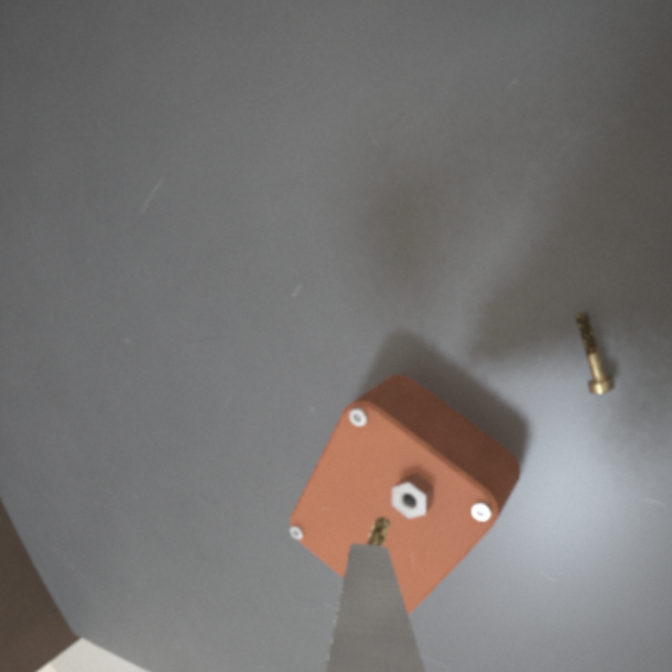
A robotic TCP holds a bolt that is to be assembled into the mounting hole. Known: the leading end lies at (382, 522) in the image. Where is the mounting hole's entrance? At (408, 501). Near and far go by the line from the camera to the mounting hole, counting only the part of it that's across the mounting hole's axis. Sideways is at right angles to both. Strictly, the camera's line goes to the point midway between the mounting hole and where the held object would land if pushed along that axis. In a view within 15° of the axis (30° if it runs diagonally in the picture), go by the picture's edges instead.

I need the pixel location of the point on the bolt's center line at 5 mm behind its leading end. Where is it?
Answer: (378, 535)

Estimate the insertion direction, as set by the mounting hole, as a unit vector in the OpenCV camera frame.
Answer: [0.52, -0.39, 0.76]

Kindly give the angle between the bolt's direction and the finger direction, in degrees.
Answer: 16

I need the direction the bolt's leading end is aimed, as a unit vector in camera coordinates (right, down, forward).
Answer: [0.29, -0.53, 0.80]

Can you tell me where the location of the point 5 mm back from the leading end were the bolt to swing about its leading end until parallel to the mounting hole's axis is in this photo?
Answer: (373, 532)

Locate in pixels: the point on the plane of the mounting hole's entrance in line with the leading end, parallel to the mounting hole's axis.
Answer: (412, 489)

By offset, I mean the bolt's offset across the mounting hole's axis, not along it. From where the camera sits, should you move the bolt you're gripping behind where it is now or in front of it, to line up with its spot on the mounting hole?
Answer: Behind

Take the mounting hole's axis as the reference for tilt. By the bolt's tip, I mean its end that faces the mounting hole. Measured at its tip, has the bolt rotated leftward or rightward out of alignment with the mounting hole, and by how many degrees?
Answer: Leftward, 16°

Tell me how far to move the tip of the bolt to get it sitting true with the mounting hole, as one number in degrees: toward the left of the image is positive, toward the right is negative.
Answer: -16°
